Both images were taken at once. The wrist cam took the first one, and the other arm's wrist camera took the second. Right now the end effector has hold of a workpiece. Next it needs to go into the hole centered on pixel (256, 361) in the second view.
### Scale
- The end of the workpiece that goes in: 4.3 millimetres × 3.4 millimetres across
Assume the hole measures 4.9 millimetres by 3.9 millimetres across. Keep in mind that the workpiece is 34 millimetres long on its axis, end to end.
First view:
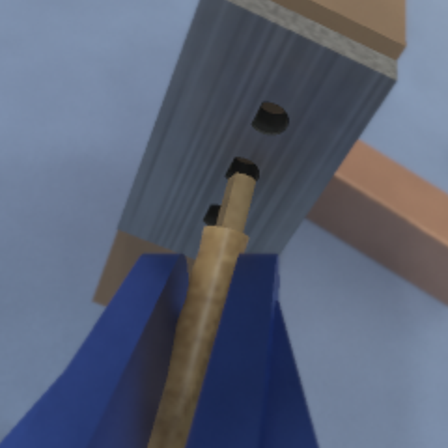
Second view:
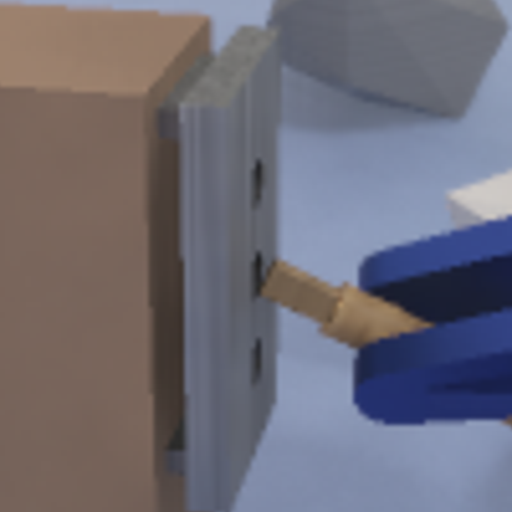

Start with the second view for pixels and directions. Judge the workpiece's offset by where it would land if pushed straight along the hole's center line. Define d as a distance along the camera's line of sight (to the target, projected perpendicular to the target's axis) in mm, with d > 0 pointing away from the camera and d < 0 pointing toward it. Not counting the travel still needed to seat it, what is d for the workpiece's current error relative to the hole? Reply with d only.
-4.6
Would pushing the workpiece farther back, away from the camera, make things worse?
No
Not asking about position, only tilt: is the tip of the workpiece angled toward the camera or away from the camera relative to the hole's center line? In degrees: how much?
20 degrees toward
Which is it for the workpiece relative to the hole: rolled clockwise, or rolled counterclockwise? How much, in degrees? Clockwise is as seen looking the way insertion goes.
6 degrees clockwise
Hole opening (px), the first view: (217, 217)
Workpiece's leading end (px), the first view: (240, 178)
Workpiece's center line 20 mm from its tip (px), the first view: (200, 332)
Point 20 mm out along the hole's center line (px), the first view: (172, 338)
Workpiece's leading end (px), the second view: (267, 275)
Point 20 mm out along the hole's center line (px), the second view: (442, 382)
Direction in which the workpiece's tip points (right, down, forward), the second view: [-0.90, -0.43, -0.09]
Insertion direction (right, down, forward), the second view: [-0.96, -0.10, 0.25]
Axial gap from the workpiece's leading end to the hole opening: 1.1 mm
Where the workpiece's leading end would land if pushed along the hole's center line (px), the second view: (257, 274)
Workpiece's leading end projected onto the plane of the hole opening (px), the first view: (242, 173)
